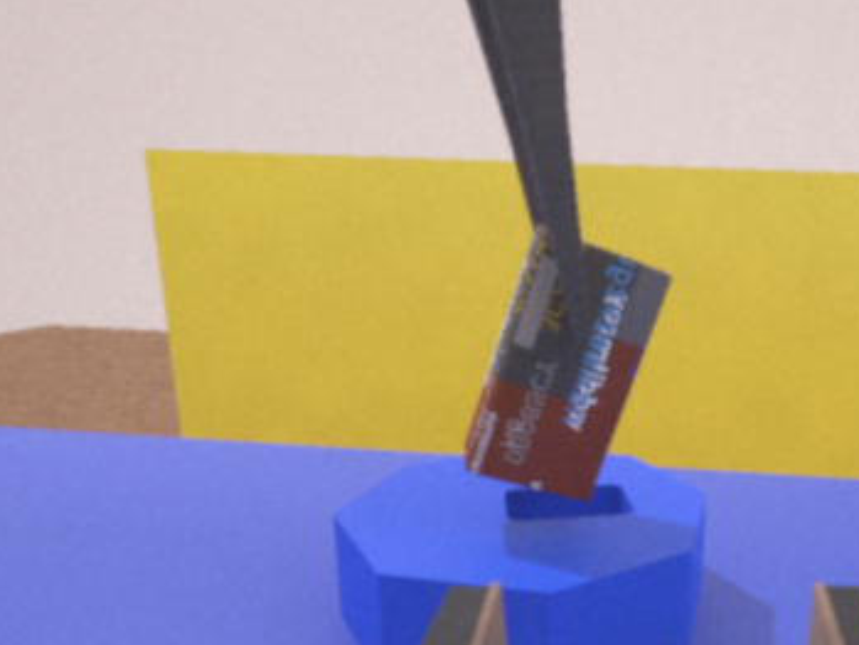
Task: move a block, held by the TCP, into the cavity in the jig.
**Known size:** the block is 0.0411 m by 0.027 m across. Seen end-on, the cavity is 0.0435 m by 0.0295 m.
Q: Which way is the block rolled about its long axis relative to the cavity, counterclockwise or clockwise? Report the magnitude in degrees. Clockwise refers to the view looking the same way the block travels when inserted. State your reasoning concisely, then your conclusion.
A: Across its tip, its midline runs from (465, 457) to (582, 487)
Matched to the cavity, that would run from (465, 457) to (582, 488)
So it's rolled about 2° counterclockwise
Final answer: counterclockwise, 2 deg
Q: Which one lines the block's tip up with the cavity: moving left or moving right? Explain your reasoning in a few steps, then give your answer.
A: Tip at (525, 473), cavity at (567, 501)
Gap along the axis ≈ 16.2 mm
Pushed straight in, it lands at (525, 519)
Its miss has a component of 41.8 px left
Scale that way ≈ 2.95 px/mm
Offset = 41.8 / 2.95 = 14.2 mm
Final answer: right
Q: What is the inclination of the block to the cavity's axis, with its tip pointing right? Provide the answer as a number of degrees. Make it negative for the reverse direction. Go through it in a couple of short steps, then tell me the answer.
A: Tip at (525, 473)
50 mm back along its center line: (576, 329)
If it were straight, that would be at (524, 320)
The difference has a component of 52.1 px right
At about 3.24 px/mm, that's 52.1 / 3.24 = 16.1 mm
Its tail end leans asin(16.1 / 50) = 19° that way, so its tip points left
Final answer: -19
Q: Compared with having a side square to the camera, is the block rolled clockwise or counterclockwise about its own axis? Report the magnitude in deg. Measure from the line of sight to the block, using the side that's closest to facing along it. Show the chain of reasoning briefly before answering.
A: Across its tip, its midline runs from (465, 457) to (582, 487)
Square to the camera, that would run from (466, 453) to (583, 492)
So it's rolled about 12° counterclockwise
Final answer: counterclockwise, 12 deg
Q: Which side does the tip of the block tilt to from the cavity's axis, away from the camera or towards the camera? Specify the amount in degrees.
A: towards, 1 deg
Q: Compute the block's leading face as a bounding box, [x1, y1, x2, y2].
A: [464, 444, 589, 503]
